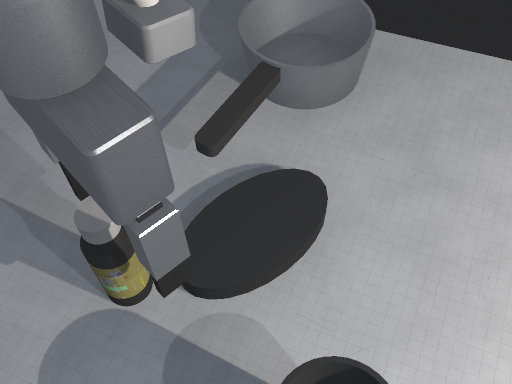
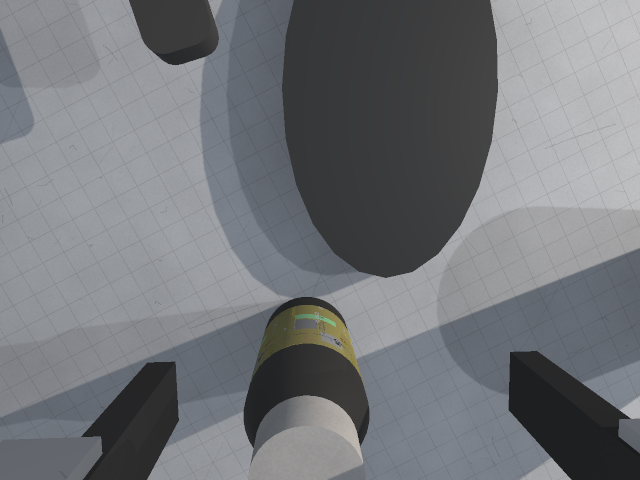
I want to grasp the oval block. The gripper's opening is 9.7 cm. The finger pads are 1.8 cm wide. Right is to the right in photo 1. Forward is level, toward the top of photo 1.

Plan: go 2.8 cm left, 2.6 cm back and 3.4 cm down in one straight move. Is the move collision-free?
Yes.
